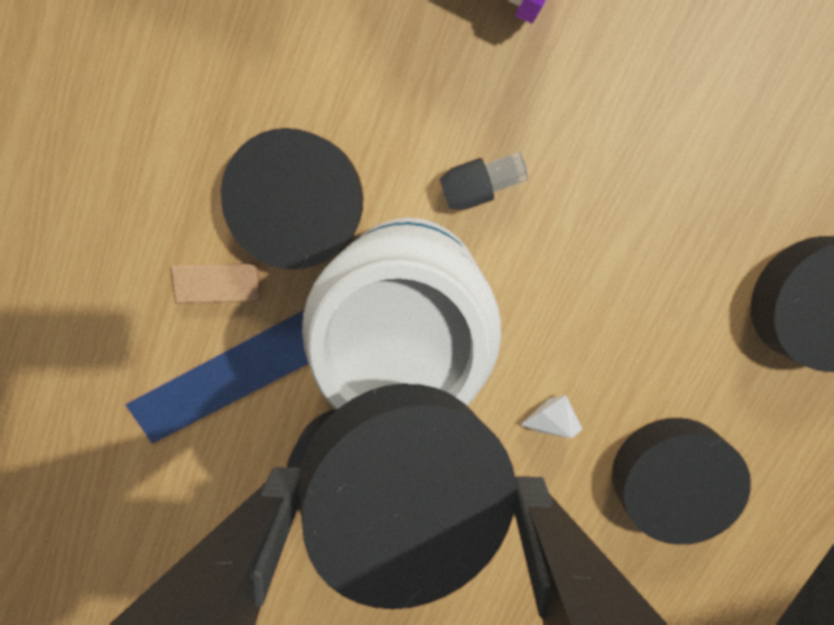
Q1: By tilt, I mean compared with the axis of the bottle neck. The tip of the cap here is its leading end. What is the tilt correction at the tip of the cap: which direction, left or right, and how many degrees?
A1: Right, 16°
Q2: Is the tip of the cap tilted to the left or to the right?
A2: The tip is tilted to the left.
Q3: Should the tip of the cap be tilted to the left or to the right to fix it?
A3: The tip should be tilted to the right.
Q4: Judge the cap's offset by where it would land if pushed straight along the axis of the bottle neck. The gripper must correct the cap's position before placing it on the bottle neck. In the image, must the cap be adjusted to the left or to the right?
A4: To the left
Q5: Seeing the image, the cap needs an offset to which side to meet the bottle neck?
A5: The left
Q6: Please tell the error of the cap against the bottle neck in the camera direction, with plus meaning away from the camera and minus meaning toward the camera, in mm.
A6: +33.5 mm
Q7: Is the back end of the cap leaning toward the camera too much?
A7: Yes
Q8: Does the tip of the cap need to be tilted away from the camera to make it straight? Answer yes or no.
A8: no
